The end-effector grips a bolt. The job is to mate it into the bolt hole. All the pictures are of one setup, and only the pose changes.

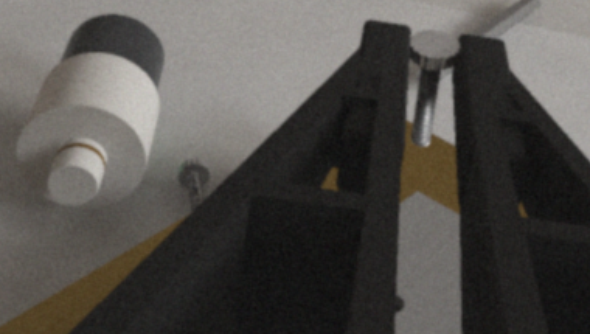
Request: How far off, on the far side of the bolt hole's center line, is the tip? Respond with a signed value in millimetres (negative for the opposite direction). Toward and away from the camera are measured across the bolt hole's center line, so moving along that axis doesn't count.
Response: 3
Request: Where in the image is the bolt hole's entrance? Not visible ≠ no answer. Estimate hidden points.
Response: (391, 303)

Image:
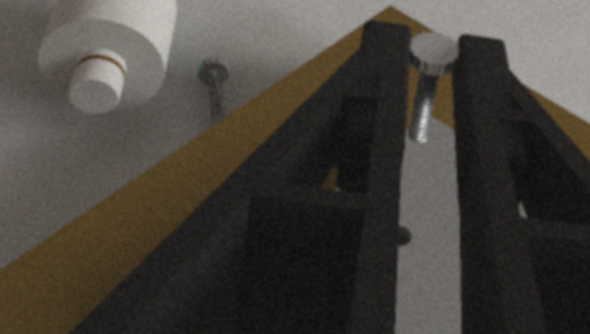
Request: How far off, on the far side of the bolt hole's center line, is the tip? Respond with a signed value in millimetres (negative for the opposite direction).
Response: -2
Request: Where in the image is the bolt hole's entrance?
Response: (399, 235)

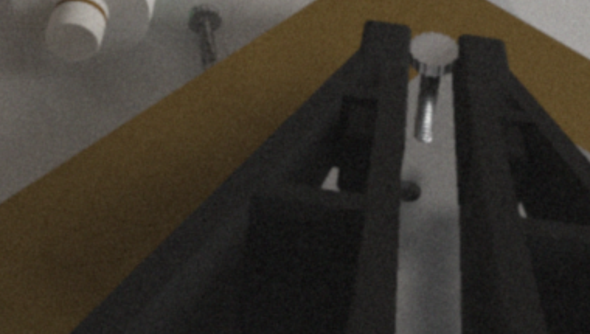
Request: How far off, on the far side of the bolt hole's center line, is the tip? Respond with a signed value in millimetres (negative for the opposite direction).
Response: 7
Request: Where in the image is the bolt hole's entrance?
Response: (407, 191)

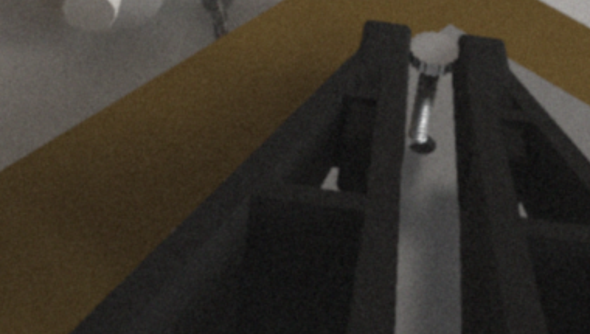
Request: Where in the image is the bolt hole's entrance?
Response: (422, 144)

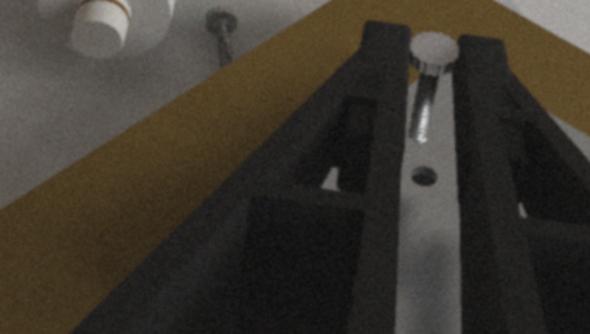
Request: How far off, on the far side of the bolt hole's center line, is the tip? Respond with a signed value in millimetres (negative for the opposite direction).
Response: 0
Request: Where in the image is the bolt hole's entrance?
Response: (423, 176)

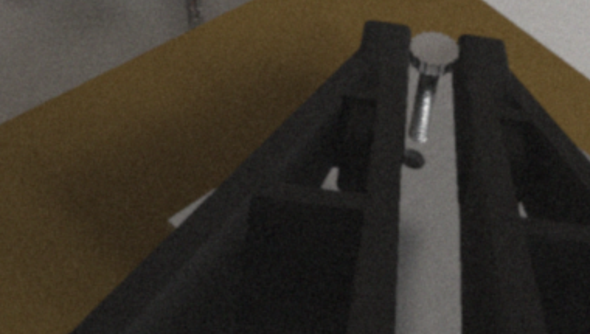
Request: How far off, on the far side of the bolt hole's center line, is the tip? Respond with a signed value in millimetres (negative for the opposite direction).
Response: -1
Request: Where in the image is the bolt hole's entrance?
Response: (412, 158)

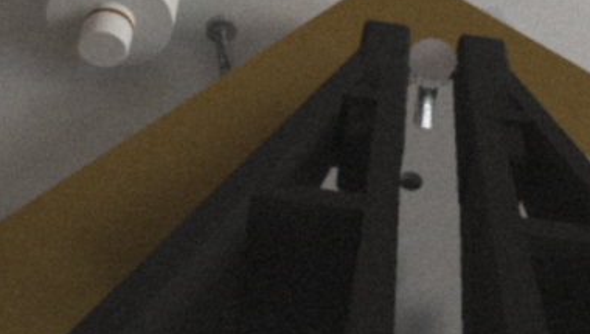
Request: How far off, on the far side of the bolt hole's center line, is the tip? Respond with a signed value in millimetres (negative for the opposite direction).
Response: -3
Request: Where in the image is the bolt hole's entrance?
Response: (410, 181)

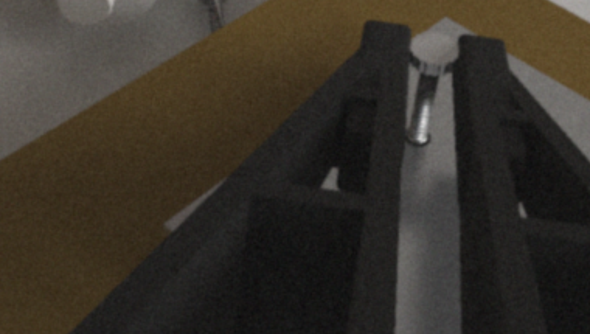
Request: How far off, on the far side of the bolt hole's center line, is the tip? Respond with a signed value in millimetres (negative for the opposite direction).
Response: 0
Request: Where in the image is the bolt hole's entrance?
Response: (417, 136)
